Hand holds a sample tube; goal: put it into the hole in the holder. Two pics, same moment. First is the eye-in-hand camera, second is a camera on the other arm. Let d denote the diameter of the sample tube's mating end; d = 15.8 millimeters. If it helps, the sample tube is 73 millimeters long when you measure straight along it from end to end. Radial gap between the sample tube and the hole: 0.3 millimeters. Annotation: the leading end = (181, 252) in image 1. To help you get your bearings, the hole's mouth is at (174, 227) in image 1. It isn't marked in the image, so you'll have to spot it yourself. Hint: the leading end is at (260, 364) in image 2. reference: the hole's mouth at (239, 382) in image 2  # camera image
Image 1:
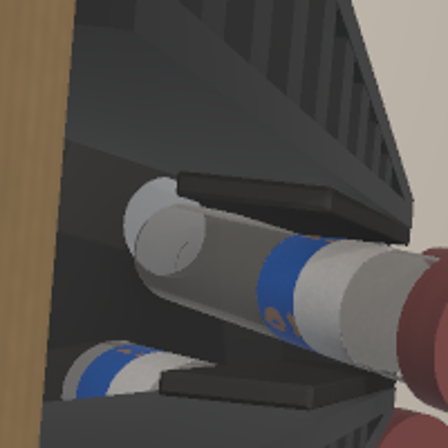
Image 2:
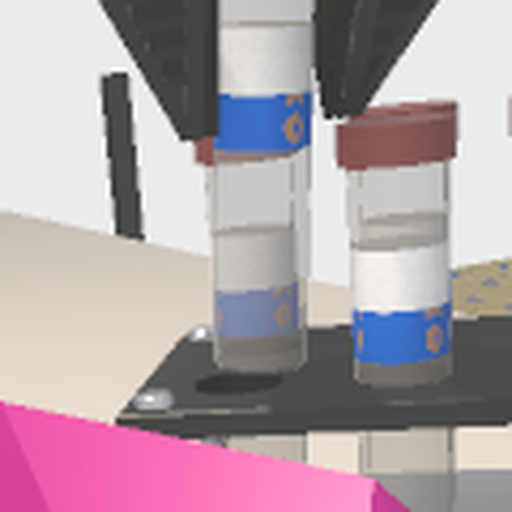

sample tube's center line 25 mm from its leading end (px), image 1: (266, 276)

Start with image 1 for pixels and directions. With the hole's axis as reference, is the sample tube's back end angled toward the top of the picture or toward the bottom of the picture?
down

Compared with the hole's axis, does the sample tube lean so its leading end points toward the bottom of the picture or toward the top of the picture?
up
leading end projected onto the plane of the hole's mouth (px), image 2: (261, 380)

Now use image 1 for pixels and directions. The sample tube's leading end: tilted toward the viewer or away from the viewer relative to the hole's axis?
away
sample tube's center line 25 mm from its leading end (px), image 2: (261, 215)
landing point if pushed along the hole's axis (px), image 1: (171, 251)

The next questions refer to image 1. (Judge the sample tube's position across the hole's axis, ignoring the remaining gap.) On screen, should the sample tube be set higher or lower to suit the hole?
higher

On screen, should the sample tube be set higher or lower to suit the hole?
higher
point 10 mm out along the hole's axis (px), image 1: (209, 231)

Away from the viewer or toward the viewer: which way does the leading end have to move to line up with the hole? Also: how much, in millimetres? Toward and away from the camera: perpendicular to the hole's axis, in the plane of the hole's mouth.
away, 0.1 mm
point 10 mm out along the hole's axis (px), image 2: (234, 324)

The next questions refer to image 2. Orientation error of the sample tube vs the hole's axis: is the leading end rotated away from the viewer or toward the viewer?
away
